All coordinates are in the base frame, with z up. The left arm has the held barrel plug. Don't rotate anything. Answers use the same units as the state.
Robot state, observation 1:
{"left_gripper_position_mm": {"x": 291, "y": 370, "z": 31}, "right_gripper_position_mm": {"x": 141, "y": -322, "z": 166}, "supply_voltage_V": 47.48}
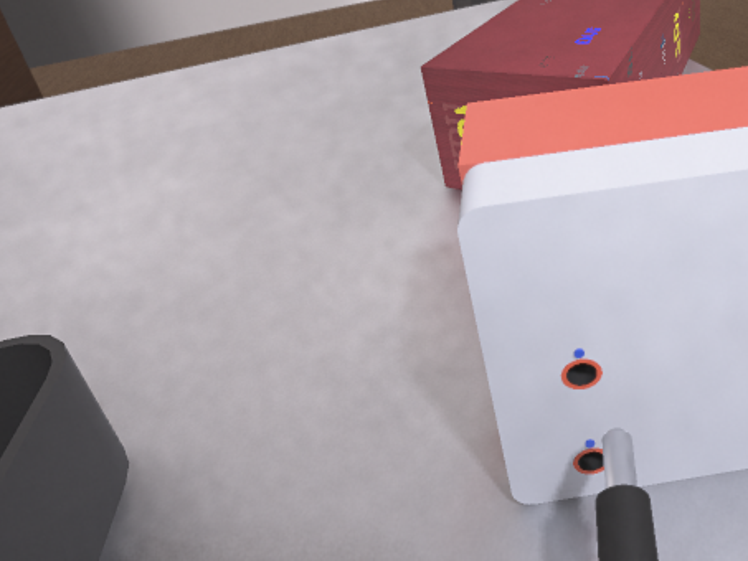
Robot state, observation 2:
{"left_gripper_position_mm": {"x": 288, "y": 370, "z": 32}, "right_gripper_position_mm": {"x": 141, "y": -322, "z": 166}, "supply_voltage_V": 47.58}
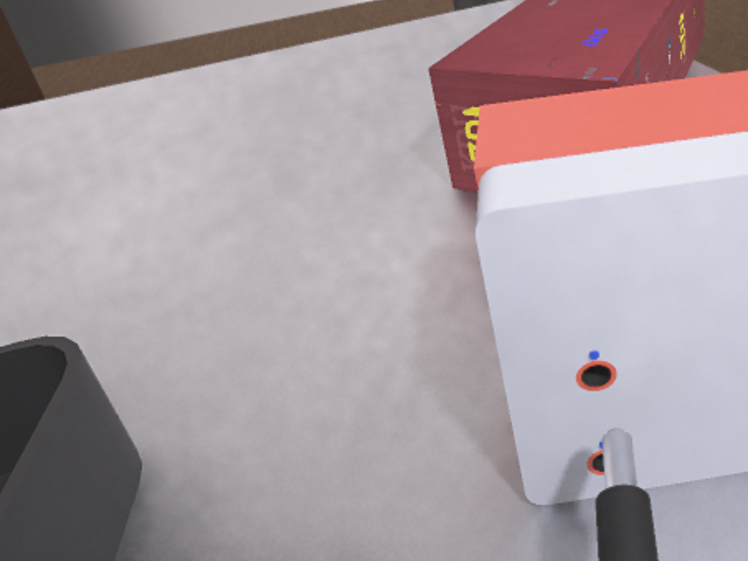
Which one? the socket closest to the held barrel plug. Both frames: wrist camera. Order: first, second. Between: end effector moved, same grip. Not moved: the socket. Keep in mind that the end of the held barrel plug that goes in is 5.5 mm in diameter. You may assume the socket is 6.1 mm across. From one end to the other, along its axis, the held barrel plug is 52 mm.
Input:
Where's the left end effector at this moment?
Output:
{"x": 288, "y": 370, "z": 32}
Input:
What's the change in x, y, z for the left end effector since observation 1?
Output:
{"x": -3, "y": 0, "z": 1}
